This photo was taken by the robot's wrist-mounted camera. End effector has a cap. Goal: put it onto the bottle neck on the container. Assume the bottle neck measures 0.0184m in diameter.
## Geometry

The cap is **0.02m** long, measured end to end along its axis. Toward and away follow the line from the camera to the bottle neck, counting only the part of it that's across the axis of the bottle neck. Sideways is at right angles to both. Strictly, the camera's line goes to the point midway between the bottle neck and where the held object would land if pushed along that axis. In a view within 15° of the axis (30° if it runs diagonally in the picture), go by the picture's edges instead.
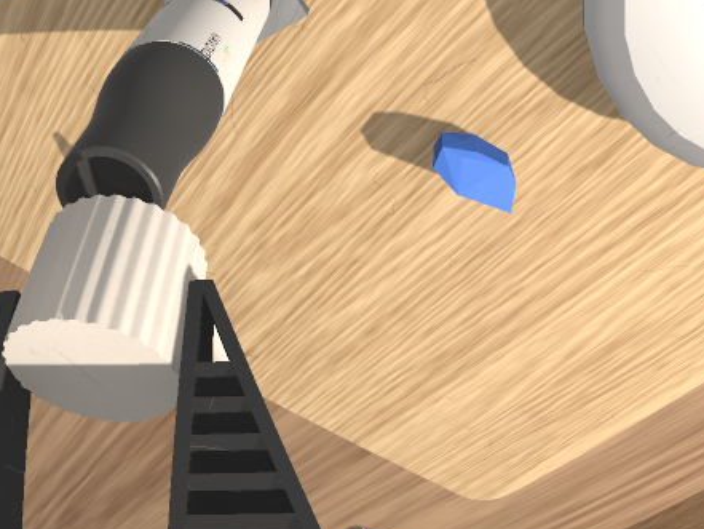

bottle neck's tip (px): [108, 196]
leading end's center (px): [125, 255]
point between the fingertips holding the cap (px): [108, 300]
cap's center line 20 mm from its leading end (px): [91, 372]
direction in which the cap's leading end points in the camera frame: [0.04, -0.82, 0.57]
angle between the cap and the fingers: 10°
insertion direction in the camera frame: [0.07, -0.73, 0.68]
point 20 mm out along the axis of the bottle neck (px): [63, 281]
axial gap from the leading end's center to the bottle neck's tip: 12.4 mm
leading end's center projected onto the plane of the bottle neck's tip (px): [149, 205]

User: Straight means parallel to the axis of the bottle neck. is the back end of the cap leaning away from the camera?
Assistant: yes

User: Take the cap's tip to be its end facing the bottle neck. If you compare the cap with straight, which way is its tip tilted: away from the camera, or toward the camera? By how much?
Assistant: Toward the camera, 6 degrees

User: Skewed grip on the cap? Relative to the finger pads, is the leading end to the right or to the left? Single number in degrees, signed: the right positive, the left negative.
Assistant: +4

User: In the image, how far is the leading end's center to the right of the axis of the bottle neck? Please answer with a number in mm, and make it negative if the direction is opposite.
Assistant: +6.4

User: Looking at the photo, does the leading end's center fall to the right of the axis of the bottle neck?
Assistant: yes

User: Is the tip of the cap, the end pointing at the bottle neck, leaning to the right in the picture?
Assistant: No

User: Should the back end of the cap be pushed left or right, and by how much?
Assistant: Left, 6°
